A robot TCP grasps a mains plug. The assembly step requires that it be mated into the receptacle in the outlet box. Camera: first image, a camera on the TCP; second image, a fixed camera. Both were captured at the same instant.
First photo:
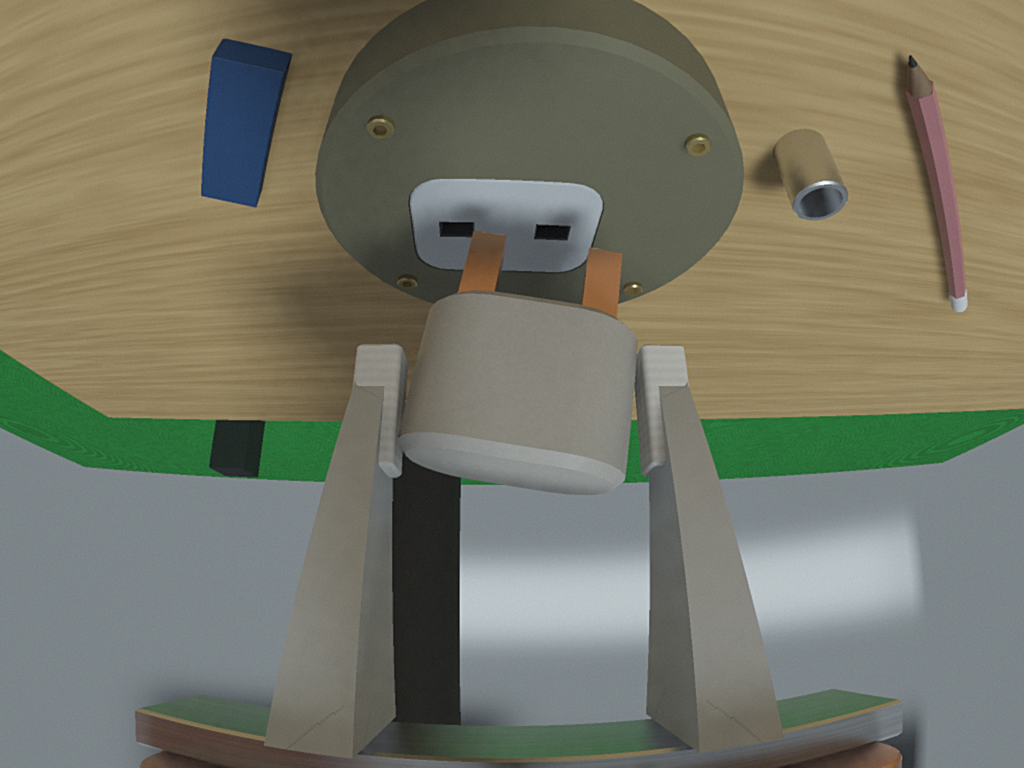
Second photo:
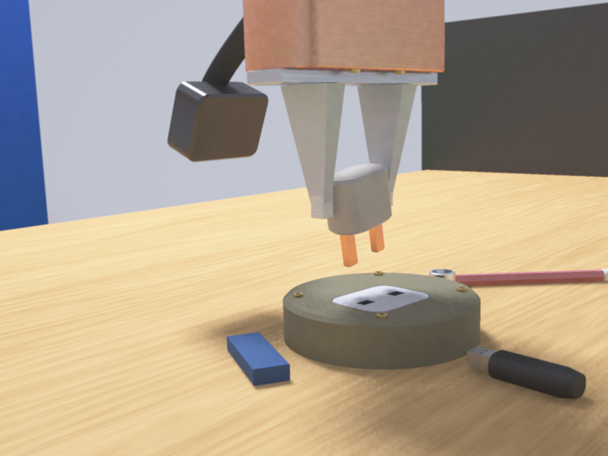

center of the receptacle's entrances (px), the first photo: [504, 230]
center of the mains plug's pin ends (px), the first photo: [547, 245]
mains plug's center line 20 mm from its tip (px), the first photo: [532, 337]
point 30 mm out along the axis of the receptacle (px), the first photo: [504, 347]
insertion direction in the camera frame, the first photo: [0.00, -0.93, 0.38]
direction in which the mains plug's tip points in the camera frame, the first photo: [0.17, -0.92, 0.36]
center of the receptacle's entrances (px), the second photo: [381, 297]
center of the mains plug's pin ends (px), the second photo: [364, 257]
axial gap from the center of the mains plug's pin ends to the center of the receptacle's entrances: 16 mm
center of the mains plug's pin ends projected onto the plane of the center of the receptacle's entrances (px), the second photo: [365, 289]
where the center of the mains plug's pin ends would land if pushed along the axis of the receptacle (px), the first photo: [544, 183]

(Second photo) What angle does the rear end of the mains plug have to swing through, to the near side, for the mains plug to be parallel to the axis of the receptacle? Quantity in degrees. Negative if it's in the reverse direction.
-8

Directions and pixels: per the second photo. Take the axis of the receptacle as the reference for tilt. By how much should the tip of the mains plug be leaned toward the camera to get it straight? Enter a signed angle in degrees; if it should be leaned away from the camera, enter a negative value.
8°

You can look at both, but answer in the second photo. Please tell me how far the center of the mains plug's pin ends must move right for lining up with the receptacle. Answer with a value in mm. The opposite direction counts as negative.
8

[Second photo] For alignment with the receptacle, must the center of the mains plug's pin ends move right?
yes

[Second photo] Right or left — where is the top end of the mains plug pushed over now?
It is pushed over to the left.

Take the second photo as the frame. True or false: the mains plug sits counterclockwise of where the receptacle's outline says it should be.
True.

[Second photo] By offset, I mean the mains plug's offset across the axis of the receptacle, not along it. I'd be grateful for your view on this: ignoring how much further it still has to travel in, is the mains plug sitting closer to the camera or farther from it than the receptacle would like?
farther
